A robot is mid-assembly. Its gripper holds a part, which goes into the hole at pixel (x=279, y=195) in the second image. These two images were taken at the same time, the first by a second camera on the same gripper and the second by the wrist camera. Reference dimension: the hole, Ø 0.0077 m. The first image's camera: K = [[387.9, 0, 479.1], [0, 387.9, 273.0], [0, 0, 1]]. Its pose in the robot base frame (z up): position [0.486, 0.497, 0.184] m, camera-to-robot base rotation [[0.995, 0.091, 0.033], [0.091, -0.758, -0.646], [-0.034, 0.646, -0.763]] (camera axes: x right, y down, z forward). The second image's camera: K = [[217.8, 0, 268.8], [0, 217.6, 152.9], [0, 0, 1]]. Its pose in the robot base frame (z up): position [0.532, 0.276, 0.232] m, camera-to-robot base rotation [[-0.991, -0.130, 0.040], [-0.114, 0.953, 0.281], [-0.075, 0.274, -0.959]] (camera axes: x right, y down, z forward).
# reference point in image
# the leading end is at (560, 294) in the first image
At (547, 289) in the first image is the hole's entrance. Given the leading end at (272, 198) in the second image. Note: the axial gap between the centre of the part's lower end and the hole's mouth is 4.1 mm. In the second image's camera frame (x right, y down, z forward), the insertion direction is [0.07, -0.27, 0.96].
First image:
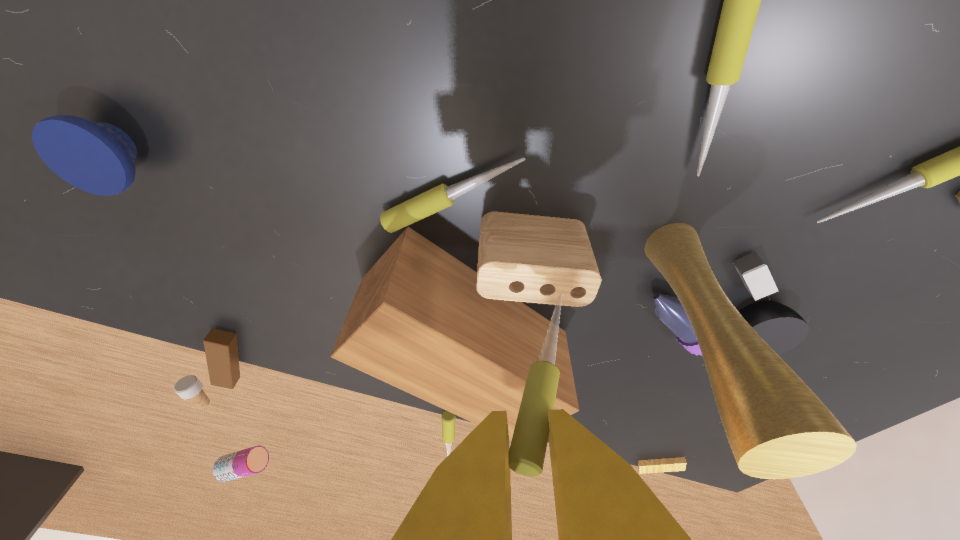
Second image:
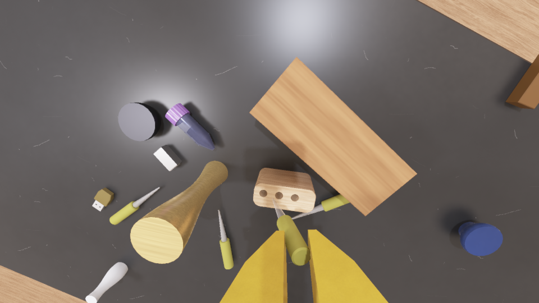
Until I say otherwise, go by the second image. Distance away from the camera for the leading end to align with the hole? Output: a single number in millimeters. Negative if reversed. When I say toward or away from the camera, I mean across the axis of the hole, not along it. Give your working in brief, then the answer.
The second image: leading end at (272, 198), hole at (279, 195)
The first image: leading end at (560, 294), hole at (547, 289)
Let g be the gap along the axis, d the offset away from the second image's camera, and s the offset to the right in the second image
s ≈ -5.7 mm
In the second image it looks 3.0 mm out along the axis: 0.45 g + 0.89 d + 0.03 s = 3.0
In the first image it looks 2.9 mm out along the axis: 0.68 g - 0.7 d - 0.2 s = 2.9
Solving: g = 4.1 mm, d = 1.5 mm
=> -1.5
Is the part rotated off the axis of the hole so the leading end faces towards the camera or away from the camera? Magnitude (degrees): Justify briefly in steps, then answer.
Leading end at (272, 198)
50 mm back along its center line: (287, 227)
If it were straight, that would be at (268, 231)
The difference has a component of 4.6 px towards the camera
At about 1.21 px/mm, that's 4.6 / 1.21 = 3.8 mm
Its back end leans asin(3.8 / 50) = 4° that way, so its leading end points away from the camera
=> 4 degrees away
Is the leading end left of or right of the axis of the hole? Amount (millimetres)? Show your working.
Leading end at (272, 198), hole at (279, 195)
Gap along the axis ≈ 4.1 mm
Pushed straight in, it lands at (272, 196)
Its miss has a component of 6.0 px left
Scale that way ≈ 1.05 px/mm
Offset = 6.0 / 1.05 = 5.7 mm
=> 5.7 mm left
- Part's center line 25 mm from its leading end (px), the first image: (552, 335)
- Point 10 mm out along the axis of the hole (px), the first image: (549, 304)
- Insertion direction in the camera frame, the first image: [0.03, -0.65, 0.76]
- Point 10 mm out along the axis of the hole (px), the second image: (278, 200)
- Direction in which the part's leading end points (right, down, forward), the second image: [-0.19, -0.22, 0.96]
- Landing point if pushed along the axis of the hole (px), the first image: (559, 288)
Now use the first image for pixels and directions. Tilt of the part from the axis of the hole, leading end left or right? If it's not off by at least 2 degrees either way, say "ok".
Right
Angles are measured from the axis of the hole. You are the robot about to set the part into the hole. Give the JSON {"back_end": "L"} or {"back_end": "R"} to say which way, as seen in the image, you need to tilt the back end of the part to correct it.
{"back_end": "R"}
